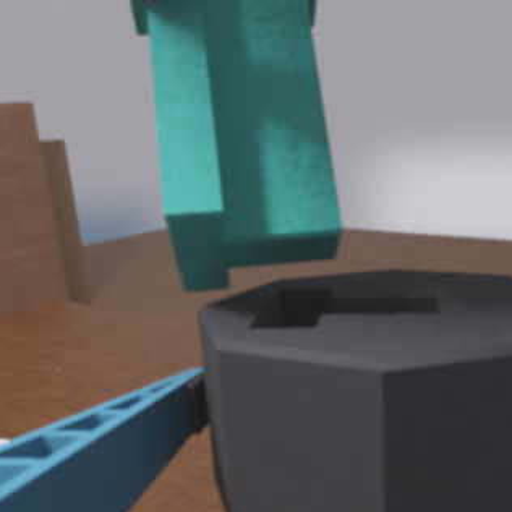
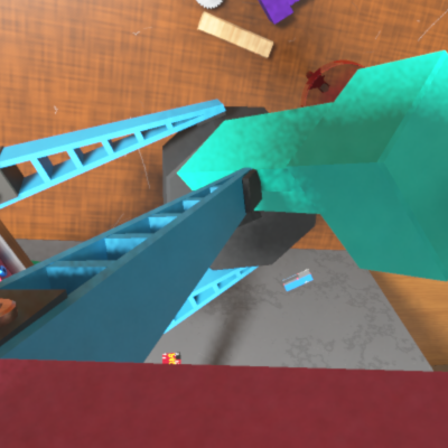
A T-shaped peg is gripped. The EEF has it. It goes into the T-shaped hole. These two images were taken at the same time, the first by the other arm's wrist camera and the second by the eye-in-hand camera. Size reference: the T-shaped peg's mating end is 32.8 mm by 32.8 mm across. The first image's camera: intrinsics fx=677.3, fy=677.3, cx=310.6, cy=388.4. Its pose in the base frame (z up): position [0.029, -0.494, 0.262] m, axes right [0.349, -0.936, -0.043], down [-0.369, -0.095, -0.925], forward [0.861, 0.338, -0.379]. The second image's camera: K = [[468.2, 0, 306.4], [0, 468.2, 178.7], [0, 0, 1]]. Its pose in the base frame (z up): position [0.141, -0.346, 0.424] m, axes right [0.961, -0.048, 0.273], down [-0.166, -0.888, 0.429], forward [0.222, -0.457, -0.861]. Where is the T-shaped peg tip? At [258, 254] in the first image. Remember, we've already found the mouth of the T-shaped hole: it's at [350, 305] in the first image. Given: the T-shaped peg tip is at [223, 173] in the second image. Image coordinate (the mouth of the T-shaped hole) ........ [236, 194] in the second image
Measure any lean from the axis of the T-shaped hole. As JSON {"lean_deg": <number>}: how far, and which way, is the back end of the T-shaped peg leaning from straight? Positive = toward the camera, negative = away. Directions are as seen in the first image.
{"lean_deg": -35}
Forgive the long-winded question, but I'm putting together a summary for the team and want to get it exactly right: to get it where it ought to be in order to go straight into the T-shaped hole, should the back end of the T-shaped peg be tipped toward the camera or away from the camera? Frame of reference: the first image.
Toward
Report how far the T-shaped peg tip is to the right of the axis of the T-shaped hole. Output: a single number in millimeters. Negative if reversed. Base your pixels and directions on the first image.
-17.9
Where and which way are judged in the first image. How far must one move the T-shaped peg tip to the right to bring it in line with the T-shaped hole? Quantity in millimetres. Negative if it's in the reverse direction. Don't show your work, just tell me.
+17.9
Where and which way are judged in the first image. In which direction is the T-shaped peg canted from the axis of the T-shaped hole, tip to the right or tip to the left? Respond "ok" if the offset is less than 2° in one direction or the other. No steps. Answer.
Right
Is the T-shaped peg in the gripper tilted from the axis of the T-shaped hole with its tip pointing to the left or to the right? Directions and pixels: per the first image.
Right
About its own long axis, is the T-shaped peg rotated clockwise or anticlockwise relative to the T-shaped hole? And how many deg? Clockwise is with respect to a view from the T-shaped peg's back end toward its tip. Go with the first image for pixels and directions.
Anticlockwise, 15°
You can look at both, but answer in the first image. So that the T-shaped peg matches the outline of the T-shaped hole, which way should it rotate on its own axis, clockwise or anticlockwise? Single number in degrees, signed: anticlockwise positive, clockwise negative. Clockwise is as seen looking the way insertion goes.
-15
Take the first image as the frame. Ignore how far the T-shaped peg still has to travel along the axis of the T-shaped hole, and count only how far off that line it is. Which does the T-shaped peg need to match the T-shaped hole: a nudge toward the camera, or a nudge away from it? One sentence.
It needs a nudge toward the camera.
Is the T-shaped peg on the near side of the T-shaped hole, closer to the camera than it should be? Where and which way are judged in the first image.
No
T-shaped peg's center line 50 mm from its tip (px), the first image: [233, 45]
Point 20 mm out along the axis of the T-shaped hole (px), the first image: [347, 204]
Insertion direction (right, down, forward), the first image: [0.04, 0.94, 0.34]
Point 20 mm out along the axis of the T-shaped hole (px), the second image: [244, 213]
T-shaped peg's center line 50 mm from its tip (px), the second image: [303, 170]
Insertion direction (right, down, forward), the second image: [-0.31, -0.41, 0.86]
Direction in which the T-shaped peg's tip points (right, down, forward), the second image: [-0.71, 0.01, 0.70]
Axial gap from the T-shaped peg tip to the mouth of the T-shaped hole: 11.1 mm
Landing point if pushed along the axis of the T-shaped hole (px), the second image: [219, 164]
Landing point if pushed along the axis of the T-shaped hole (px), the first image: [262, 309]
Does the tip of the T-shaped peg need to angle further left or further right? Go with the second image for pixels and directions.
Further right
